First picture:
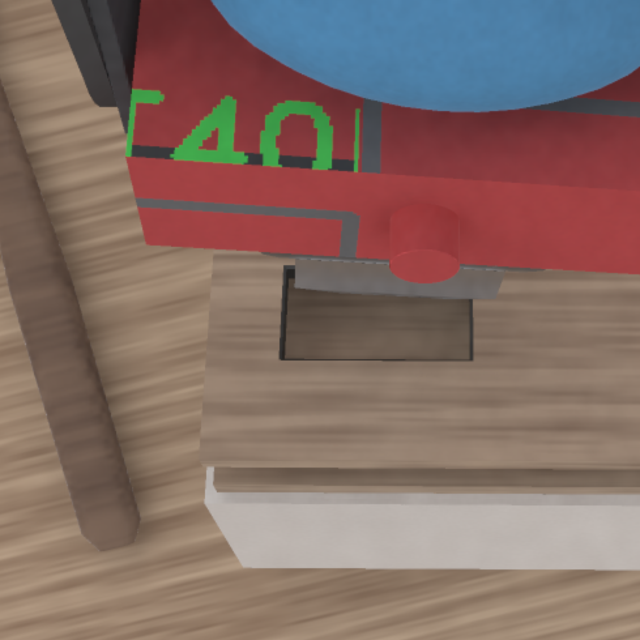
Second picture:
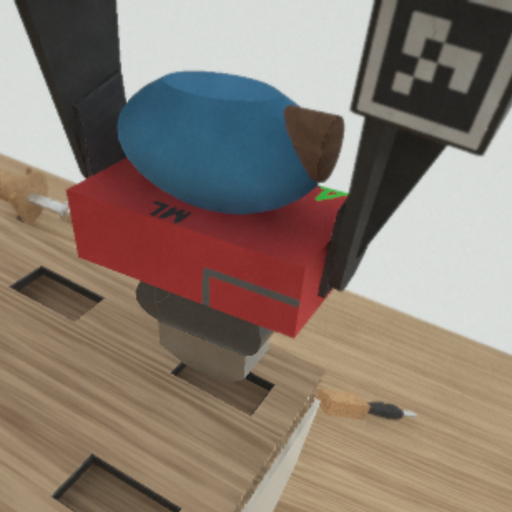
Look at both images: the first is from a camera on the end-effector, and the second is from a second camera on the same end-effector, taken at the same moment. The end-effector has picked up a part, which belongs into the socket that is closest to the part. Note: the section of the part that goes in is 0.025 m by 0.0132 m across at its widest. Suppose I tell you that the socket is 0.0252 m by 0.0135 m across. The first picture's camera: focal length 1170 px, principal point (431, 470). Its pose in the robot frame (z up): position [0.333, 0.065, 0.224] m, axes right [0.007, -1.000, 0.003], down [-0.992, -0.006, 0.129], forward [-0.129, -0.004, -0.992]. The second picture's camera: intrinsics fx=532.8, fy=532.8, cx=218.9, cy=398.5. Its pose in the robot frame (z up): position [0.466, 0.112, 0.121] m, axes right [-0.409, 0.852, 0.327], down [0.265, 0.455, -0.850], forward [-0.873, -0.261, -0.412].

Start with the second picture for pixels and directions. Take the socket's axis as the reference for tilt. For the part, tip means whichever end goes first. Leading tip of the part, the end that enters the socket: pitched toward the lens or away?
Toward the lens
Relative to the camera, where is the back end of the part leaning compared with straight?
Away from the camera
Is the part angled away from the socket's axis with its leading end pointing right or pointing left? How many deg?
right, 5.5°
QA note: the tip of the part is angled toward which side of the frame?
Right
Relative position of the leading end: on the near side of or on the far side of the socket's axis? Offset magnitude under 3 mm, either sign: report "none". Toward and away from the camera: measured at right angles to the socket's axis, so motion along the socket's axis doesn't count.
none
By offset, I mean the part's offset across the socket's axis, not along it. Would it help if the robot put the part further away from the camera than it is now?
Yes
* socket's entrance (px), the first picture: (377, 312)
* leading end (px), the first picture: (392, 270)
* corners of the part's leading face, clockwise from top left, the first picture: (340, 242), (445, 248), (445, 298), (338, 292)
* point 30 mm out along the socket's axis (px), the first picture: (366, 191)
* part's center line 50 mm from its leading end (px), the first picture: (438, 11)
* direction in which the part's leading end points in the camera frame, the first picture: [-0.11, 0.31, 0.94]
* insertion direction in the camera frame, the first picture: [-0.01, 0.32, 0.95]
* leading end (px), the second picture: (213, 365)
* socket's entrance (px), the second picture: (223, 378)
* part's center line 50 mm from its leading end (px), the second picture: (217, 181)
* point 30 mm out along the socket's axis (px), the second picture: (238, 293)
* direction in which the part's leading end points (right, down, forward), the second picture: [-0.02, 0.70, 0.72]
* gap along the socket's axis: 6.4 mm
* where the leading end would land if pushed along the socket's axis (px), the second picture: (211, 381)
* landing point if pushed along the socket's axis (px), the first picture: (393, 293)
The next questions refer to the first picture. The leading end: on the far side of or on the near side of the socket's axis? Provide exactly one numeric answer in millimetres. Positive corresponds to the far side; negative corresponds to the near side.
2.7
